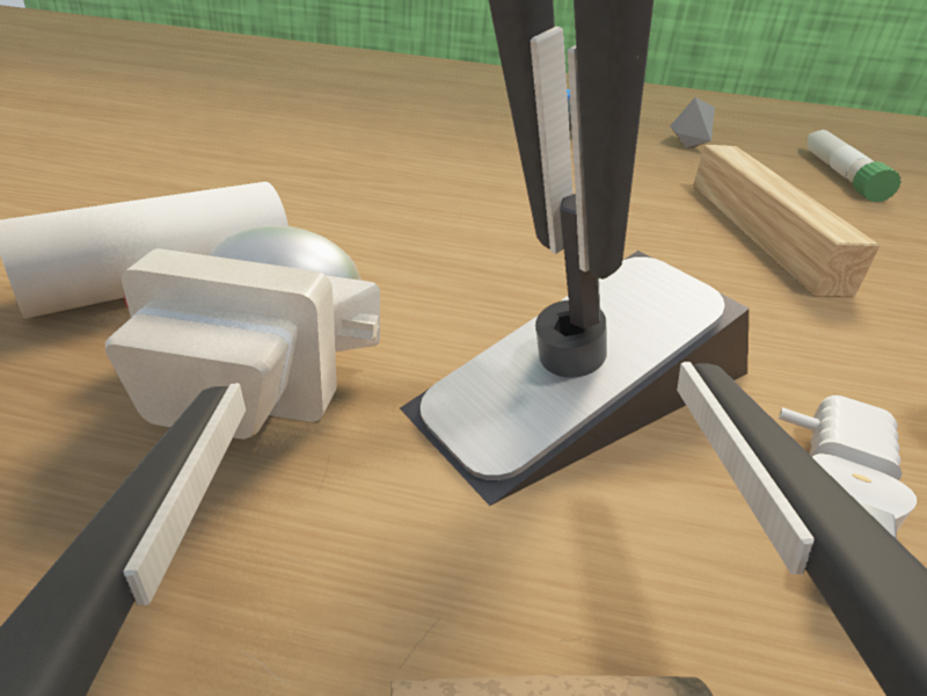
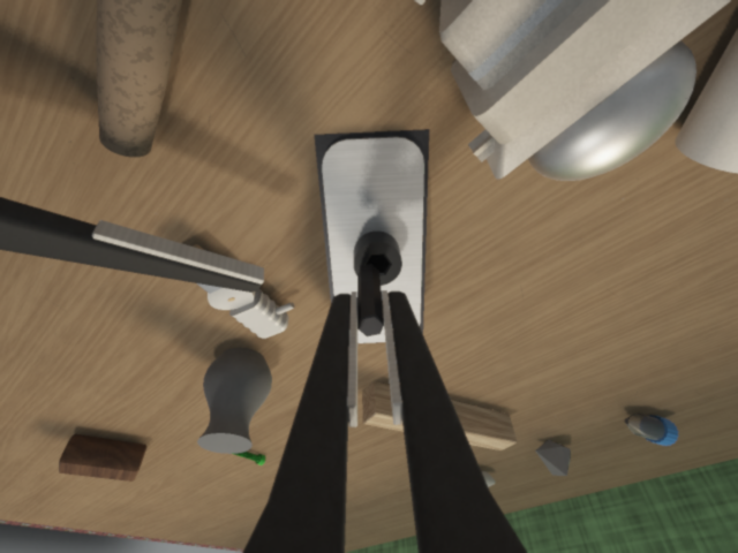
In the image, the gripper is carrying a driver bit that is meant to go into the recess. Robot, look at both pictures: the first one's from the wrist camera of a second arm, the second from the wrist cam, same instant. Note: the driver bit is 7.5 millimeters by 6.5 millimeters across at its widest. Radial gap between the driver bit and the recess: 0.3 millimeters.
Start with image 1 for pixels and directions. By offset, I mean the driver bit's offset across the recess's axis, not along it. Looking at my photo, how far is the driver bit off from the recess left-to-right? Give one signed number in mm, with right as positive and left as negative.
+3.5 mm
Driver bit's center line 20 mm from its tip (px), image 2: (369, 304)
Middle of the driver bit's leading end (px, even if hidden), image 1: (585, 318)
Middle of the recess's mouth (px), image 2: (377, 264)
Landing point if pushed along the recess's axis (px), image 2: (368, 269)
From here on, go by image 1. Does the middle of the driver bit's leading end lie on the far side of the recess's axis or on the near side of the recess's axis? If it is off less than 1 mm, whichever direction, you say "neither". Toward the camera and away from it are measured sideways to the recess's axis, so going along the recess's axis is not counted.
Near side
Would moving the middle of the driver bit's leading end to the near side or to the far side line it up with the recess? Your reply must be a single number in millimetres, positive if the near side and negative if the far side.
-1.4
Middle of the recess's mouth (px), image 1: (570, 322)
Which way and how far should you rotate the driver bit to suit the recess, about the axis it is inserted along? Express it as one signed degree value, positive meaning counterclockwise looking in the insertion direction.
-11°
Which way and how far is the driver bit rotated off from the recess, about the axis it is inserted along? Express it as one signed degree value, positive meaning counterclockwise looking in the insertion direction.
+11°
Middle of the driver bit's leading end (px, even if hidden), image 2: (368, 272)
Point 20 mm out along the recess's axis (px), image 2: (380, 295)
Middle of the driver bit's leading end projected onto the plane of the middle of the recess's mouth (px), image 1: (586, 325)
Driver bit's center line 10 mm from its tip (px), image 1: (583, 285)
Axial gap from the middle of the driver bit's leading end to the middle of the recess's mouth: 2.3 mm
